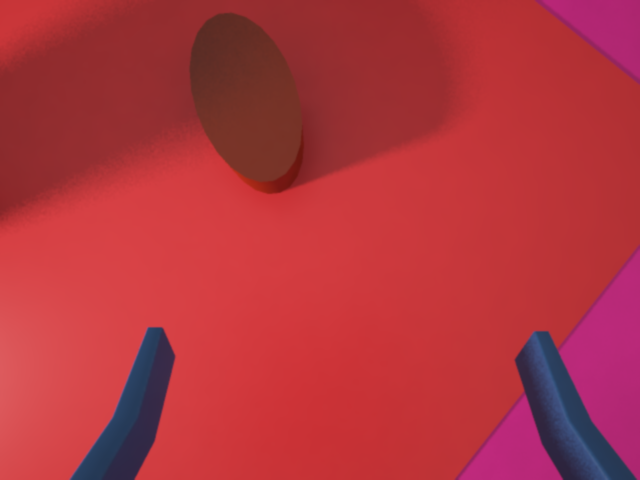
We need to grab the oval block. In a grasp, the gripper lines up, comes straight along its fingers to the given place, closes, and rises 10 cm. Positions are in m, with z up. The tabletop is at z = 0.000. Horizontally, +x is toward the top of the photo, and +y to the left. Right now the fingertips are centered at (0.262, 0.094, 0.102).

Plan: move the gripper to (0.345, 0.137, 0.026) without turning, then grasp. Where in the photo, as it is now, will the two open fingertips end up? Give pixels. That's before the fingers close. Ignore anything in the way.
(133, 134) and (353, 137)

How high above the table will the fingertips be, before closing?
0.026 m

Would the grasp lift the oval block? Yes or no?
Yes

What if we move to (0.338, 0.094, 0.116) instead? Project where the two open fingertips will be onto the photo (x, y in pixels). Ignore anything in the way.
(157, 63) and (541, 70)

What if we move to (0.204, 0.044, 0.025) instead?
(333, 441) and (557, 442)

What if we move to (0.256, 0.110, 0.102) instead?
(116, 363) and (472, 367)

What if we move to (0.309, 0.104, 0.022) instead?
(204, 213) and (422, 216)
